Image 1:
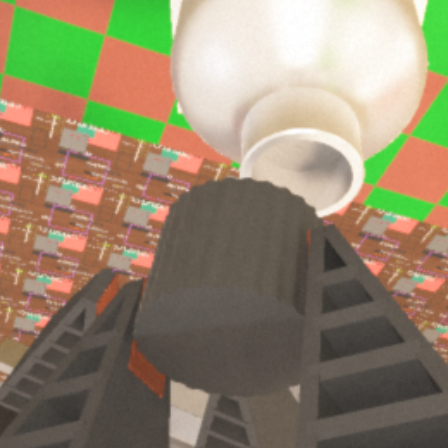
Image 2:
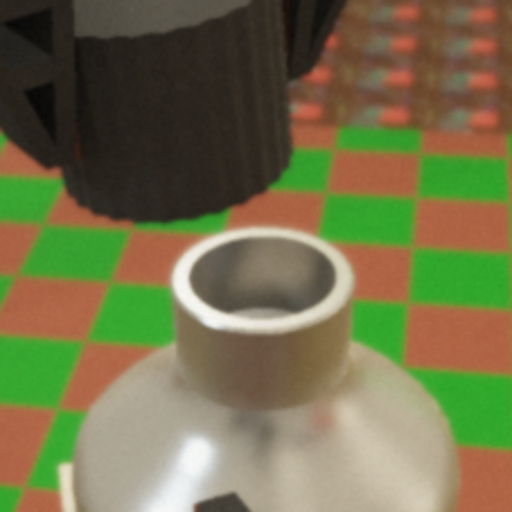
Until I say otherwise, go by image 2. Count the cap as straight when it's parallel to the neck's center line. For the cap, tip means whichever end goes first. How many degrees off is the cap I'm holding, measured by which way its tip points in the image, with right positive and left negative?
4.9°
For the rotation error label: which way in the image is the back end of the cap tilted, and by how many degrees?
Left, 4.9°
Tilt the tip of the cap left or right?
Left
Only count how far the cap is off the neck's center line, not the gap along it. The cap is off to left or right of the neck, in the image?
Left
